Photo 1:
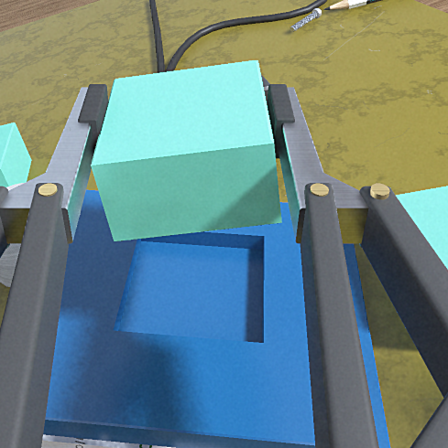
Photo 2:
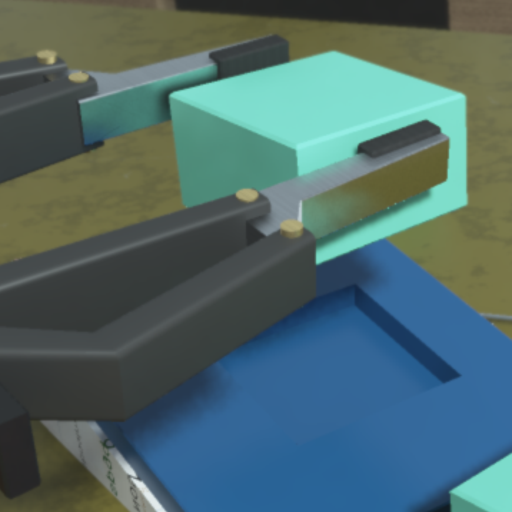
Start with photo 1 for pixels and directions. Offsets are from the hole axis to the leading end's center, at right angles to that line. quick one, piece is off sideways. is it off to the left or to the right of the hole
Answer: to the right

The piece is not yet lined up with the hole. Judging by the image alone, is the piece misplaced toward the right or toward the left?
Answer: Toward the right

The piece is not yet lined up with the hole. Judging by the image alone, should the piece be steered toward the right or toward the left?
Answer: Toward the left

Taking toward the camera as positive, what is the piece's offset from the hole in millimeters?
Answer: 3.5 mm

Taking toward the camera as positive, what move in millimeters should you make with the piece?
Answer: -3.5 mm

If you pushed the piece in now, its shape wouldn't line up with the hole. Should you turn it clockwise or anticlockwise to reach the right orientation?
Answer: Turn it clockwise.

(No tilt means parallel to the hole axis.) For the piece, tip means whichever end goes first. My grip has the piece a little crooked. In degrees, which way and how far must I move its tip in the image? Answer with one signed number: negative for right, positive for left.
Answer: 9°
